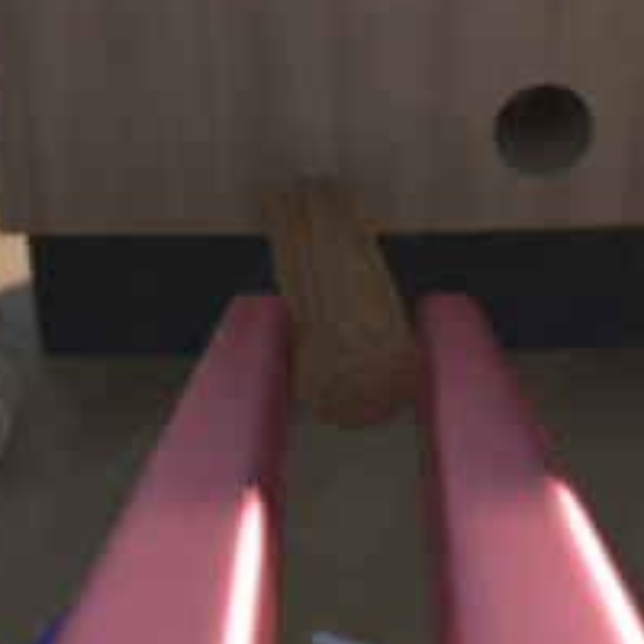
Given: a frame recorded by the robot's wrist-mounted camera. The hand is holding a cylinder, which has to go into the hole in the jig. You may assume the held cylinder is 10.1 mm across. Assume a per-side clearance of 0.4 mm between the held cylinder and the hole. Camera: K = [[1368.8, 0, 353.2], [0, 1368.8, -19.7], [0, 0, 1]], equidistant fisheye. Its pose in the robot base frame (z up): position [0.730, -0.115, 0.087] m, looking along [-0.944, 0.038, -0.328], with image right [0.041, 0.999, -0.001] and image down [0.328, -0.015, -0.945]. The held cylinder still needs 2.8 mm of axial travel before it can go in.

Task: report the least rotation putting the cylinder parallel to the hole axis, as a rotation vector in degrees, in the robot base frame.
[0, 12, -4]
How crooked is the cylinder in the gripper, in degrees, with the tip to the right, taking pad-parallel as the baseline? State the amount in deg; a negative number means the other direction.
-6
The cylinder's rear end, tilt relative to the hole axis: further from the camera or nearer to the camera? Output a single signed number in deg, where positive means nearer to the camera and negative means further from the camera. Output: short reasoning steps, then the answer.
If it were straight, the cylinder would be seen about 29° from end-on
It's seen about 18° from end-on
Its rear end leans 29 - 18 = 11° nearer to the camera, so its tip points further from the camera
Answer: 11
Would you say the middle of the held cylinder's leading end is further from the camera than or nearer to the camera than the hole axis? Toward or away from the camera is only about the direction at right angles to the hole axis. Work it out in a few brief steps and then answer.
Tip at (316, 220), hole at (543, 131)
Gap along the axis ≈ 2.8 mm
Pushed straight in, it lands at (316, 207)
Its miss has a component of 34.2 px further from the camera
Scale that way ≈ 8.36 px/mm
Offset = 34.2 / 8.36 = 4.1 mm
Answer: further
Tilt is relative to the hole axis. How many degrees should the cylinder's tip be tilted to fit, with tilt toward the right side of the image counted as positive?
6°
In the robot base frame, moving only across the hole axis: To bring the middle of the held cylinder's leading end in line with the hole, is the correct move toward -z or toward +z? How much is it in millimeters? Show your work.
Move to the right ≈ 25.1 mm, along [0.01, 0.98, 0.18]
Move further from the camera ≈ -4.1 mm, along [0.00, 0.18, -0.98]
z: 25.1 × 0.18 + -4.1 × -0.98 = 8.5 mm
Answer: 8.5 mm +z
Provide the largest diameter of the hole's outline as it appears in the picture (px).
103
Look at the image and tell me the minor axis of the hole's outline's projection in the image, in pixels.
91
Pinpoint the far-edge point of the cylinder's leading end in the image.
(326, 264)
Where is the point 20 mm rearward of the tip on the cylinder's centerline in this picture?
(334, 284)
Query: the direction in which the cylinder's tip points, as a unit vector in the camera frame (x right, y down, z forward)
[-0.11, -0.13, 0.99]
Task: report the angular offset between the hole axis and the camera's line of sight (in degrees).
27
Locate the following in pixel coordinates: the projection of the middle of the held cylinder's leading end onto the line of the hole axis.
(548, 143)
